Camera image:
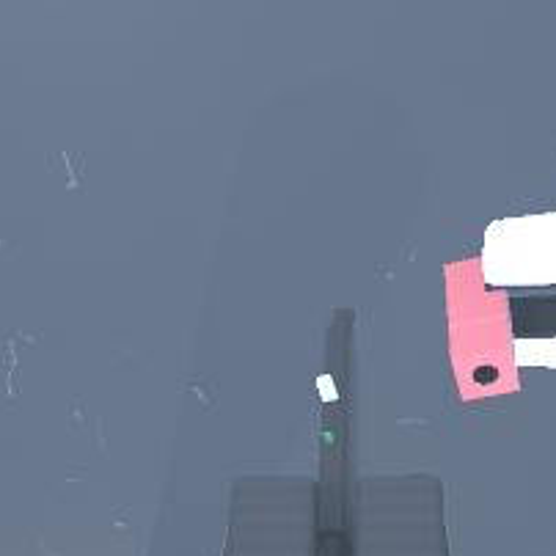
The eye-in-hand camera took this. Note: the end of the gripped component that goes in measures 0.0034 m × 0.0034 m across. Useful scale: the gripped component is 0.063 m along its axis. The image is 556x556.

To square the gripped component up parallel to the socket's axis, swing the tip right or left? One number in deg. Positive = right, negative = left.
0.0

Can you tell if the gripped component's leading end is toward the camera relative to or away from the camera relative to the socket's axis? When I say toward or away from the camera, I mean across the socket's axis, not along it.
toward

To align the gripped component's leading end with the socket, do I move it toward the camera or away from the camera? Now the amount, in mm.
away, 21.7 mm
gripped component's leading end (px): (343, 317)
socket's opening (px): (485, 374)
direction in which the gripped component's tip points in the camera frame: [0.09, -0.72, 0.69]
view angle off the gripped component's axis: 38.3°
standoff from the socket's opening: 11.7 mm
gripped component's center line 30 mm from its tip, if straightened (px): (339, 478)
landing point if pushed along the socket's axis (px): (344, 265)
